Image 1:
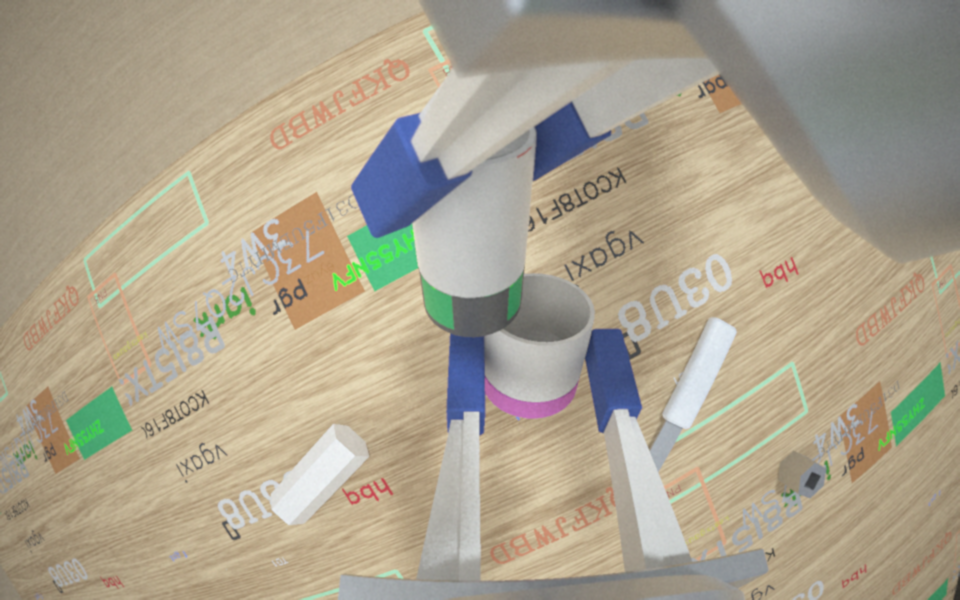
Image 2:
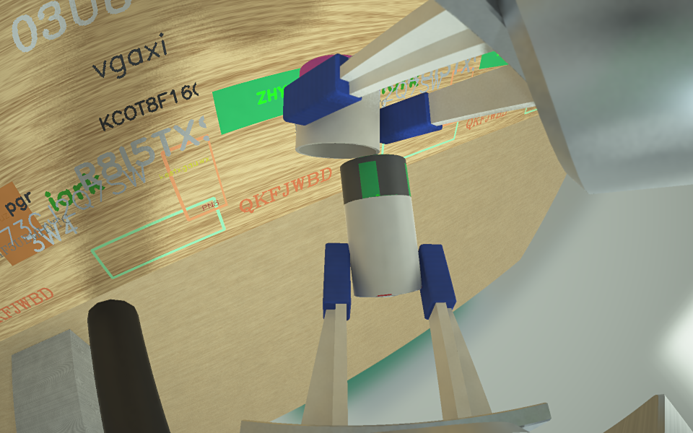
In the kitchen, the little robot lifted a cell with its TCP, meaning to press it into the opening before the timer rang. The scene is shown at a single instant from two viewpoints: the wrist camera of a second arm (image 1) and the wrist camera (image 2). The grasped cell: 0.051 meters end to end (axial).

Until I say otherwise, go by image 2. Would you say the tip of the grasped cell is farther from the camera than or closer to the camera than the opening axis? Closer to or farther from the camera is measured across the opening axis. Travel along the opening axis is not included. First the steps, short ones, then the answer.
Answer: Image 2: tip at [372, 163], opening at [337, 151]
Image 1: tip at [472, 298], opening at [540, 306]
Let g be the gap along the axis, d the offset away from image 2's camera, and s the offset to the right in image 2
s ≈ 13.3 mm
In image 2 it looks 4.4 mm out along the axis: 0.98 g + 0.19 d - 0.01 s = 4.4
In image 1 it looks -17.9 mm across the axis (right is positive): -0.8 d - 0.6 s = -17.9
Solving: g = 2.2 mm, d = 12.4 mm
So: farther
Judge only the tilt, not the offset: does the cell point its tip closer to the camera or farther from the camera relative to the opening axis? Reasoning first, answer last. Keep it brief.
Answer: Tip at [372, 163]
50 mm back along its center line: [388, 292]
If it were straight, that would be at [370, 290]
The difference has a component of 3.0 px closer to the camera
At about 0.58 px/mm, that's 3.0 / 0.58 = 5.2 mm
Its rear end leans asin(5.2 / 50) = 6° that way, so its tip points farther from the camera
So: farther
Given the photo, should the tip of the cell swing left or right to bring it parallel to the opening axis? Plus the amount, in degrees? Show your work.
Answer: Tip at [372, 163]
50 mm back along its center line: [388, 292]
If it were straight, that would be at [370, 290]
The difference has a component of 17.0 px right
At about 2.58 px/mm, that's 17.0 / 2.58 = 6.6 mm
Its rear end leans asin(6.6 / 50) = 8° that way, so its tip points left
So: right, 8°
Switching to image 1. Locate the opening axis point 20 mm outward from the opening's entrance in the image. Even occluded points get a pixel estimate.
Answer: [548, 243]
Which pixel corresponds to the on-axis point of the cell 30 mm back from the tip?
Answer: [470, 208]
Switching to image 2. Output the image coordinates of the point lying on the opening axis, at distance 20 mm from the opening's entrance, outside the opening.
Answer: [336, 207]
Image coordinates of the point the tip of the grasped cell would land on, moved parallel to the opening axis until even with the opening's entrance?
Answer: [372, 158]
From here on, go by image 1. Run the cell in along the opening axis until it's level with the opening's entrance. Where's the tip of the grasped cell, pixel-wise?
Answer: [472, 304]
